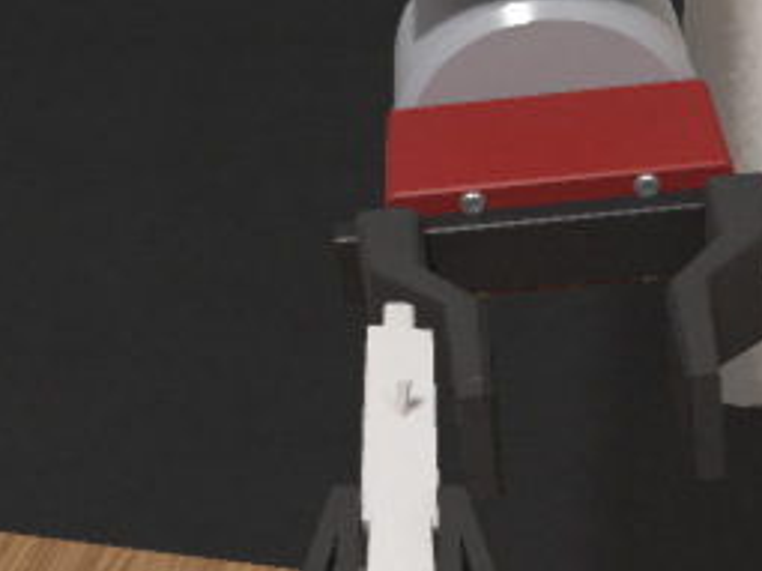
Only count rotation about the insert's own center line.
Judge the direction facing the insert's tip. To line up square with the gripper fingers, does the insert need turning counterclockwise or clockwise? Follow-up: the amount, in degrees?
Clockwise, 6°
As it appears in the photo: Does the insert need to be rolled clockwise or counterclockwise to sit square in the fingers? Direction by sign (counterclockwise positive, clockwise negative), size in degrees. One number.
+6
